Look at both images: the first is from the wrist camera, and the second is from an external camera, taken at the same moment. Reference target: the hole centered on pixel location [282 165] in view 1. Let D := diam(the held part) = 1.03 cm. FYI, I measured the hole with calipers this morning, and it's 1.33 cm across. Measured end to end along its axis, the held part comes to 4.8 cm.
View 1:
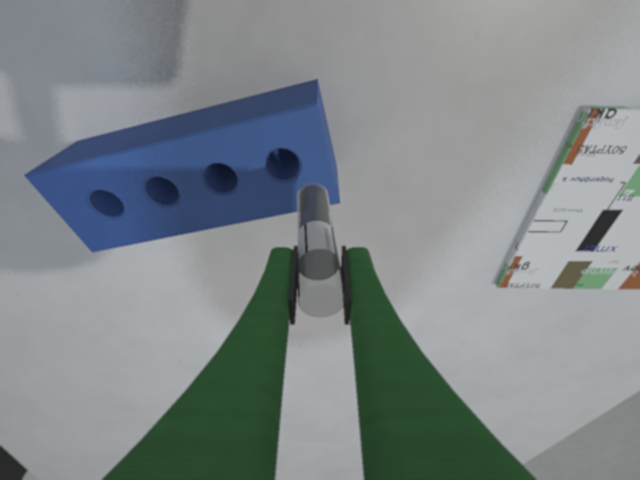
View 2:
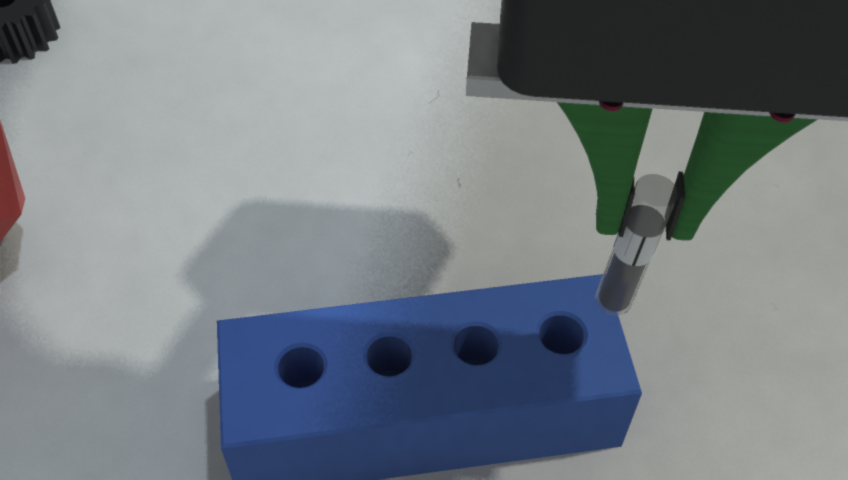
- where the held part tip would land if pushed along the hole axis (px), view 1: (313, 167)
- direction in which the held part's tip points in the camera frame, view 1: [-0.06, -0.59, 0.80]
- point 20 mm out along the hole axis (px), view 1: (276, 192)
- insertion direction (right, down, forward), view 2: [-0.01, 0.59, 0.81]
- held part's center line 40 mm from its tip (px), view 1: (319, 276)
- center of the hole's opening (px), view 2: (561, 332)
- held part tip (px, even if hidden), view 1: (312, 194)

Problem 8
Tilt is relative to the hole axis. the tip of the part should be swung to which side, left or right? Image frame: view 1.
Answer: right

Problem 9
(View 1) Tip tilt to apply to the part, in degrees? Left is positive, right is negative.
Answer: -3°
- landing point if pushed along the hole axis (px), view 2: (602, 338)

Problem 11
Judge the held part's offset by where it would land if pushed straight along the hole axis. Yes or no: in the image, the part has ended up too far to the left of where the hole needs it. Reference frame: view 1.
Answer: No

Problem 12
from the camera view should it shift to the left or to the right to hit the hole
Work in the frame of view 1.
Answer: to the left
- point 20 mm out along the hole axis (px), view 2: (570, 295)
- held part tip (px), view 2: (613, 301)
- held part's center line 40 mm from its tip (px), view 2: (648, 210)

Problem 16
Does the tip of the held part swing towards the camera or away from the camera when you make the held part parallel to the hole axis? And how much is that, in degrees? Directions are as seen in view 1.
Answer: towards, 2°

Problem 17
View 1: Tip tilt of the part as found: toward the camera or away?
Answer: As found, the tip is tilted 2° away from the camera.

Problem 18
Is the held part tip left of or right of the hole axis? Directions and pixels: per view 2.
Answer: right
